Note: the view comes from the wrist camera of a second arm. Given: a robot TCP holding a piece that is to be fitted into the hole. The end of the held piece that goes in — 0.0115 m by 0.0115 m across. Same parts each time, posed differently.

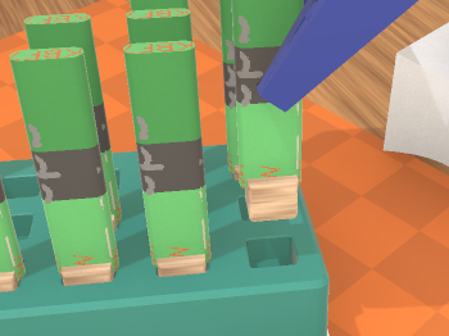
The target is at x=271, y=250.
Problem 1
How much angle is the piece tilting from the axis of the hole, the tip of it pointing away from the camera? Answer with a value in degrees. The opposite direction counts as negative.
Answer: 0
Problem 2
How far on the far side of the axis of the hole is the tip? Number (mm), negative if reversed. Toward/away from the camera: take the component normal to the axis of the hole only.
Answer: 0

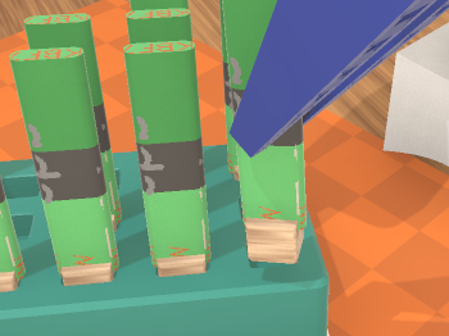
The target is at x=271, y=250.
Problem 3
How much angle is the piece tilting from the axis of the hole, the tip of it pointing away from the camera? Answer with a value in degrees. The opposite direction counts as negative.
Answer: 0
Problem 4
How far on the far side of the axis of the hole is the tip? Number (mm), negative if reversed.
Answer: -9

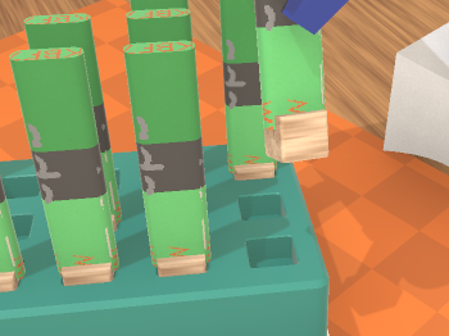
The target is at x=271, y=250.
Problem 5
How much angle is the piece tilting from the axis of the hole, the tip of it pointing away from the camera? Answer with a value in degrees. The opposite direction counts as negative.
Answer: -18
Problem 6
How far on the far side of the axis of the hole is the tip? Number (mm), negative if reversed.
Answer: -1
